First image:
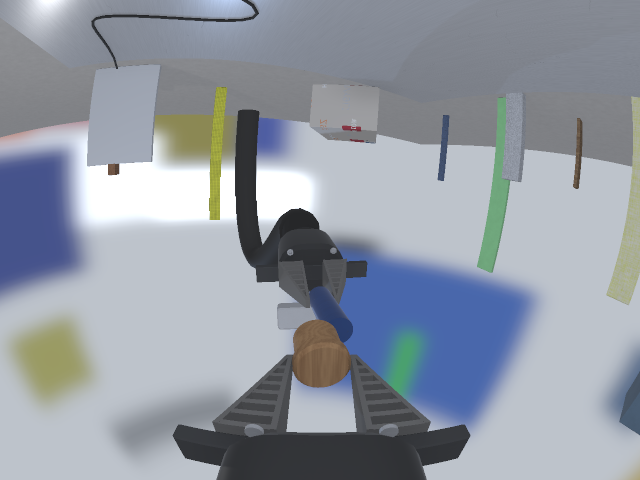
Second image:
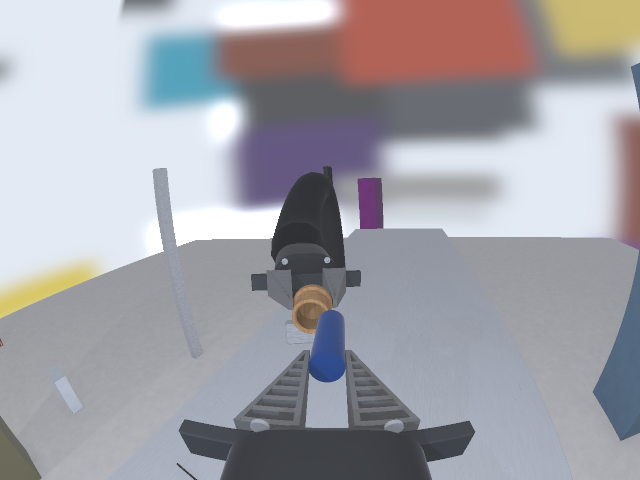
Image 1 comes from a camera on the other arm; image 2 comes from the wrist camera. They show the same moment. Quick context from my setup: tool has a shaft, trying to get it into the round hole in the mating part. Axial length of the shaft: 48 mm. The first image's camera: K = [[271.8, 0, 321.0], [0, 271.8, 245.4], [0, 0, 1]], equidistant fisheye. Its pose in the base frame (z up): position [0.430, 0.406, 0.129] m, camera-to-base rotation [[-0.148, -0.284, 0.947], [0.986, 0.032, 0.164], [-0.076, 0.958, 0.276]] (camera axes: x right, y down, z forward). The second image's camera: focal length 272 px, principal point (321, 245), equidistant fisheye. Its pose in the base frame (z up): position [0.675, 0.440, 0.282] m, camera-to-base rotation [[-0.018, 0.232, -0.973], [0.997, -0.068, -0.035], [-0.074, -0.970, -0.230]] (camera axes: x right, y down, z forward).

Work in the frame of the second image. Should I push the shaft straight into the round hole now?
Not yet. Swing the shaft's tail end 3 degrees to the right and 3 degrees away from the viewer, pivoting on its tip. Move the shaft 11.8 mm to the left and 2.1 mm toward the viewer. Then slide it straight in.
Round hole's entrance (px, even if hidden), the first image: (315, 338)
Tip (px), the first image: (338, 331)
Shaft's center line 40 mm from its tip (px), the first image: (322, 301)
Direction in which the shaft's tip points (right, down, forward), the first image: [0.20, 0.18, -0.96]
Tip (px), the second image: (331, 322)
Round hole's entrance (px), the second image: (310, 317)
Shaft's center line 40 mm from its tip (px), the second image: (327, 357)
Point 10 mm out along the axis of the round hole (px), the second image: (309, 325)
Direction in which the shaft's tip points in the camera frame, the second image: [0.07, -0.13, 0.99]
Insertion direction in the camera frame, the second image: [0.02, -0.17, 0.98]
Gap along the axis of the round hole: 0.7 mm
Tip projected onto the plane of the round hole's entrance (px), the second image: (331, 321)
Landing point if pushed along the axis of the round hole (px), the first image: (338, 332)
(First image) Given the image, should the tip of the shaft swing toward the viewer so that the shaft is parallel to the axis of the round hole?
No
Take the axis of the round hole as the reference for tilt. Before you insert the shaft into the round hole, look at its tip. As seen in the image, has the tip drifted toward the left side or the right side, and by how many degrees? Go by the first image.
The right side, 4 degrees
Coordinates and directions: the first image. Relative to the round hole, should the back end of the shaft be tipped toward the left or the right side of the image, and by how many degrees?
Toward the right side, 4 degrees
